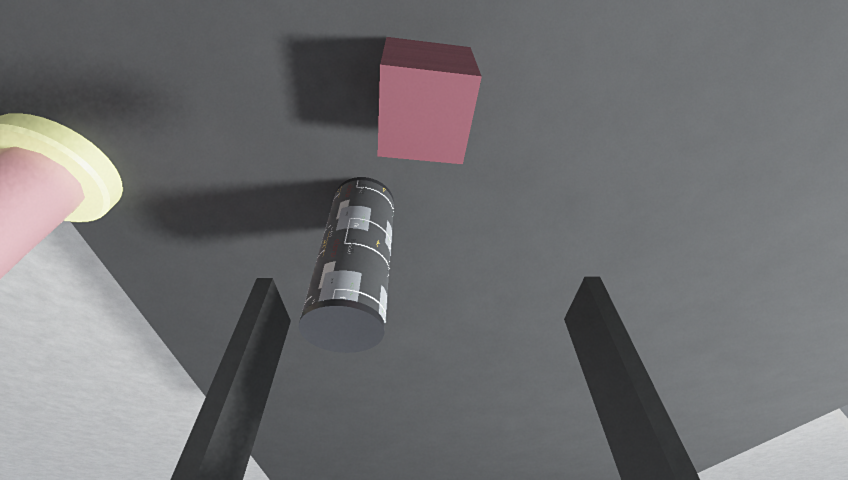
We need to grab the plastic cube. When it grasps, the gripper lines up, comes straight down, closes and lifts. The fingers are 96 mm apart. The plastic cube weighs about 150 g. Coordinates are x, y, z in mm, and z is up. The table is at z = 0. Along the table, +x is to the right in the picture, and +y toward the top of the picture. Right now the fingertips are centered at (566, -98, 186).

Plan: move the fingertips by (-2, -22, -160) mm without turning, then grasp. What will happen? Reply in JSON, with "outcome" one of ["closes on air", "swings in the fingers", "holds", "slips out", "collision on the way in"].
{"outcome": "holds"}
